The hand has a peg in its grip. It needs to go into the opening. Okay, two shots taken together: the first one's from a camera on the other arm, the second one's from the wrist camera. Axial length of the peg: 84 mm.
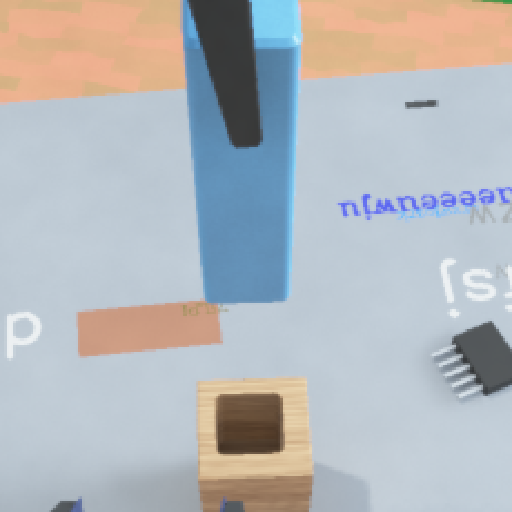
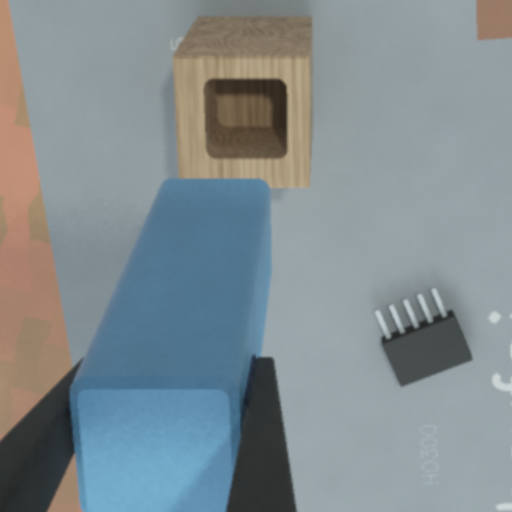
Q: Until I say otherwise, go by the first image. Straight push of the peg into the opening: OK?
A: Yes. It's lined up and straight, so slide it straight in.
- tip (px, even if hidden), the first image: (245, 269)
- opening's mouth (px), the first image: (249, 423)
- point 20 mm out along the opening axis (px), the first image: (248, 393)
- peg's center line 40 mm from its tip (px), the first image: (243, 162)
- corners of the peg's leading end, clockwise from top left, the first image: (207, 240), (281, 238), (285, 300), (208, 302)
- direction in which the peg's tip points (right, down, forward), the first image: [-0.03, 0.46, 0.89]
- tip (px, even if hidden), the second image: (216, 228)
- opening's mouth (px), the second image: (246, 119)
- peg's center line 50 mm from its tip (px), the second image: (187, 339)
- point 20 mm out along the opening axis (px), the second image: (240, 139)
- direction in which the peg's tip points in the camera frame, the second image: [0.00, -0.37, 0.93]
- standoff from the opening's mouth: 0.0842 m
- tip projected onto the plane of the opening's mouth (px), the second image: (246, 119)
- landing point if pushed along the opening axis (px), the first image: (249, 423)
